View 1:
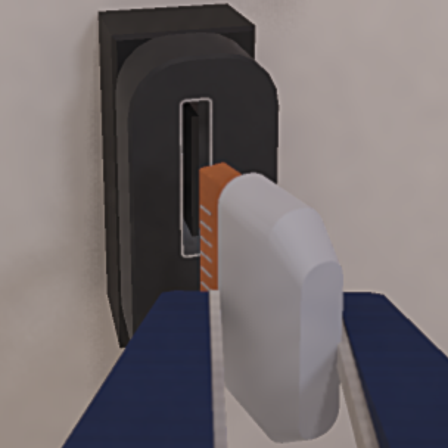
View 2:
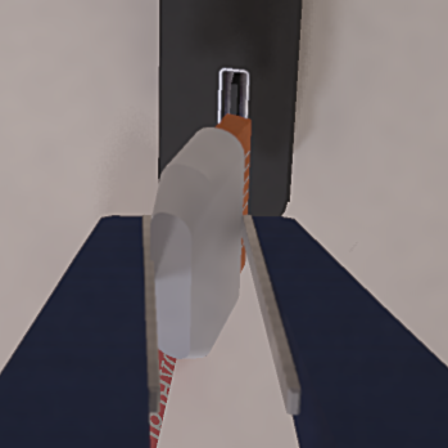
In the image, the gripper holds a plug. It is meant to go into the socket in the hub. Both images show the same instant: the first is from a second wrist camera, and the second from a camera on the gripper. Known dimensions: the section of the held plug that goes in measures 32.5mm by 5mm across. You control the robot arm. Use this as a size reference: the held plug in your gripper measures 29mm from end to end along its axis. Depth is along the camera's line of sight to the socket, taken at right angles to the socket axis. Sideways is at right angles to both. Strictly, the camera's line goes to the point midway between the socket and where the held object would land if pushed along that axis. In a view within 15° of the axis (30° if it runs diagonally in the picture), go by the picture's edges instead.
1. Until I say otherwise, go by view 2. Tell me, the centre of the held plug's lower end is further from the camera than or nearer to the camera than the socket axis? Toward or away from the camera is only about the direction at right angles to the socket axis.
nearer
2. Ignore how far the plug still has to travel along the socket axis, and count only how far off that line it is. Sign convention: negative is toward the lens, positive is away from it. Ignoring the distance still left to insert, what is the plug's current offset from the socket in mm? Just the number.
-2.5
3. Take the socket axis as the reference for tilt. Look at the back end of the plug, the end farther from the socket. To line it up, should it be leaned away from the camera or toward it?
Toward it
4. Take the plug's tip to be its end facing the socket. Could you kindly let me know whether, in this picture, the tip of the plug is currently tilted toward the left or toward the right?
The tip is tilted toward the right.
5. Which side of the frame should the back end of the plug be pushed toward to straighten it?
Right
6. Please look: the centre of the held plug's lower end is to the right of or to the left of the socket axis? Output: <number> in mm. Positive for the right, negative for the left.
2.9
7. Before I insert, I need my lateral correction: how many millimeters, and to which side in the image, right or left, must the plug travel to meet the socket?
2.9 mm, left
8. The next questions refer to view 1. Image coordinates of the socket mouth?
[196, 179]
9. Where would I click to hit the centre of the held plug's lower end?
[212, 254]
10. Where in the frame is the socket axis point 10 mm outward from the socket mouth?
[209, 202]
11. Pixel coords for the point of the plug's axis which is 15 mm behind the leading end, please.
[262, 299]
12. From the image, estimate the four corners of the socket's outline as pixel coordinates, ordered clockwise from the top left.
[181, 101], [210, 99], [210, 252], [183, 255]
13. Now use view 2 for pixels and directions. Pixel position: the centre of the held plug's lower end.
[236, 190]
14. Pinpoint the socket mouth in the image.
[232, 137]
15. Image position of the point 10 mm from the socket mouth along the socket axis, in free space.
[227, 160]
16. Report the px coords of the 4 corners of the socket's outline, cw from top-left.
[221, 69], [247, 72], [241, 203], [217, 199]
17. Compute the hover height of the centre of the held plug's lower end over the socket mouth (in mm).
23.9
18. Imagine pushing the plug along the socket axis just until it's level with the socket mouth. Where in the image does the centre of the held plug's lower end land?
[246, 131]
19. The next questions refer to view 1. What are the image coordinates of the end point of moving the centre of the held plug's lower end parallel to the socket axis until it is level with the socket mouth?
[180, 190]
